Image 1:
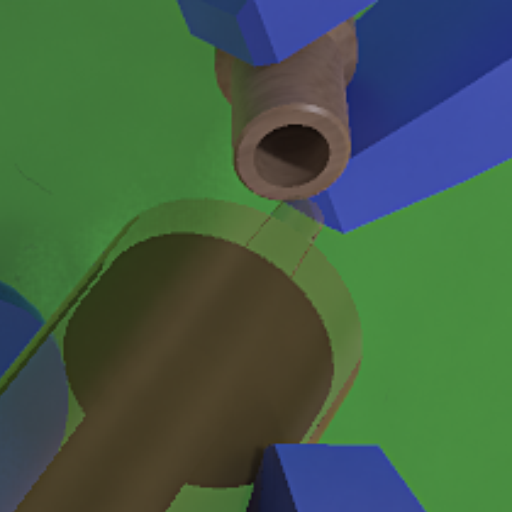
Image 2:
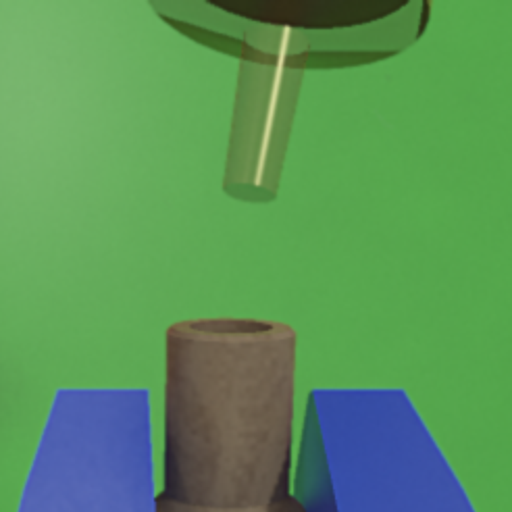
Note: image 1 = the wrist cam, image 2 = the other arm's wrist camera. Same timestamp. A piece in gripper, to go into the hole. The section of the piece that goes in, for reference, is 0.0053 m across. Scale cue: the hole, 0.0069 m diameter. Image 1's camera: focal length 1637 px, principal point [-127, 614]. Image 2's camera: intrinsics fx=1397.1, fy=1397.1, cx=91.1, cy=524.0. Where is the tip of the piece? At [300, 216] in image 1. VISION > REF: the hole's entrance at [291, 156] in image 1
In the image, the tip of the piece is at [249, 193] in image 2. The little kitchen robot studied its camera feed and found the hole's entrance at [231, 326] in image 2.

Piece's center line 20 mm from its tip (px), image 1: [204, 351]
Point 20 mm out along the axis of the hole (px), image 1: [300, 297]
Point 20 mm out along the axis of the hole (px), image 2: [238, 67]
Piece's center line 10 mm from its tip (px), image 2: [270, 72]
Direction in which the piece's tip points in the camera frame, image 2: [-0.18, 0.98, -0.09]
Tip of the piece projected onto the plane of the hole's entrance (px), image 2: [244, 328]
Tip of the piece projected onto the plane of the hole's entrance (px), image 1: [295, 144]

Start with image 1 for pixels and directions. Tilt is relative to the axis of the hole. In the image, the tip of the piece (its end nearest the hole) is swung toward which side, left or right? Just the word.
right

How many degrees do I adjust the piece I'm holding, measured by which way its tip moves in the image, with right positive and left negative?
-24°

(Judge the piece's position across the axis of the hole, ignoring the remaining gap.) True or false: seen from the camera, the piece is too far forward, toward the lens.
True

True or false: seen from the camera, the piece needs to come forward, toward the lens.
False
